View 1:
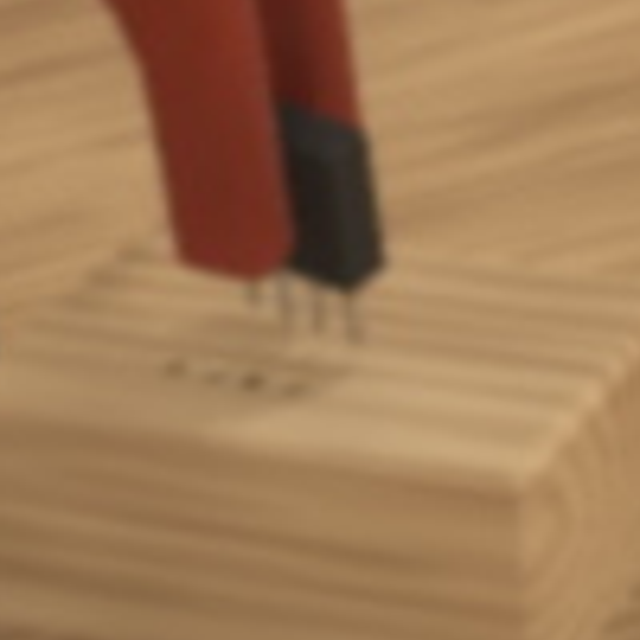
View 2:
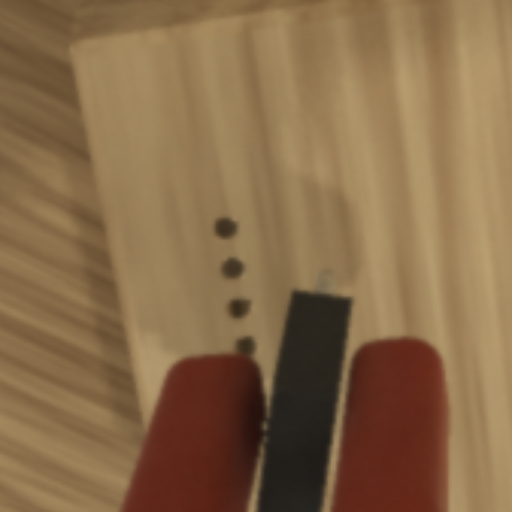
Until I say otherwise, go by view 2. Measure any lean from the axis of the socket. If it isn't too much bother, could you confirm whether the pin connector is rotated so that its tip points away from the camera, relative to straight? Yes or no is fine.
No
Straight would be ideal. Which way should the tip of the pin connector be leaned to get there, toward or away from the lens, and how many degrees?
Away from the lens, 2.5°
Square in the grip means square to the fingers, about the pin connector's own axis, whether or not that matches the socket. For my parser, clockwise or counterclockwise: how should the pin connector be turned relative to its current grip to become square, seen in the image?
counterclockwise
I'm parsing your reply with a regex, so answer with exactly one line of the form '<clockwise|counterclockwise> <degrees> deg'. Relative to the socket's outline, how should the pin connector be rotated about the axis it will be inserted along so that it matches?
counterclockwise 14.9 deg
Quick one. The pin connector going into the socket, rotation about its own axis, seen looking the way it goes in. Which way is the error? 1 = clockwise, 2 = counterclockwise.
1
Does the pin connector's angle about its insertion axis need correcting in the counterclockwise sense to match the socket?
Yes.
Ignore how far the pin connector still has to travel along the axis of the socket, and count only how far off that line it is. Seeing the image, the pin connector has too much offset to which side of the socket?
The right
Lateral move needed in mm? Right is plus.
-6 mm
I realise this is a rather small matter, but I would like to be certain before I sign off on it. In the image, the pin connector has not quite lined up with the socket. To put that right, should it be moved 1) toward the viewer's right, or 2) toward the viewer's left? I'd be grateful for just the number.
2
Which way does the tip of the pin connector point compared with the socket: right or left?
Right
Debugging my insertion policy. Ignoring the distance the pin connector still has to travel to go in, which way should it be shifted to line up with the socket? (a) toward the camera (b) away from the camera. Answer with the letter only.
a
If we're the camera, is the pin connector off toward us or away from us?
away from us
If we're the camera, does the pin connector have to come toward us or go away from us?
toward us
